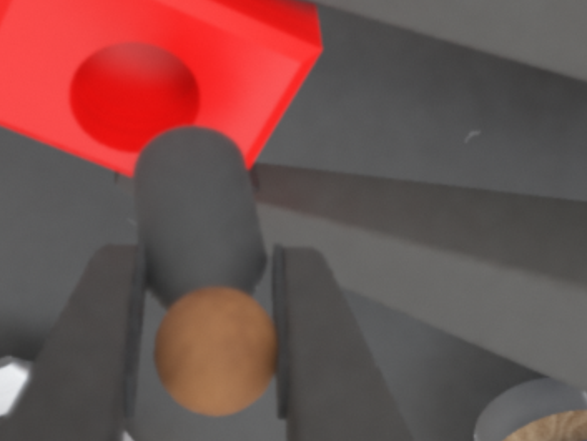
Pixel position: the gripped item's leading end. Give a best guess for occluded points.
(189, 170)
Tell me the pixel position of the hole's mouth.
(134, 98)
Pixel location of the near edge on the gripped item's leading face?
(194, 126)
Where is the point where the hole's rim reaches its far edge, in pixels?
(130, 153)
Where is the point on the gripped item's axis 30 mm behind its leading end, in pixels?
(214, 339)
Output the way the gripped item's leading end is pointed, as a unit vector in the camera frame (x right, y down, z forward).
[-0.15, -0.49, 0.86]
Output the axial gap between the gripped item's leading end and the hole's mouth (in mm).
9.7 mm
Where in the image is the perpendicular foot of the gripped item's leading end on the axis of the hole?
(129, 141)
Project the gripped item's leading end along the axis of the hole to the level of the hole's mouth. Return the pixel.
(191, 127)
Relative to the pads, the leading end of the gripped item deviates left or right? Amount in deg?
Left, 6.7 degrees
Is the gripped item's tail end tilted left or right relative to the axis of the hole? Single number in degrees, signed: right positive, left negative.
+6.7
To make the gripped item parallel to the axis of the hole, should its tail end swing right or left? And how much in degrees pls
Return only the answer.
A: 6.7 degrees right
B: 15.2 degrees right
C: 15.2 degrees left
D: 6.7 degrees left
D
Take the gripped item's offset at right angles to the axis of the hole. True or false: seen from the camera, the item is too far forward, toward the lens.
False
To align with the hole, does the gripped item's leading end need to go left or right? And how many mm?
Left, 7.7 mm
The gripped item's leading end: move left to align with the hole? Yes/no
Yes
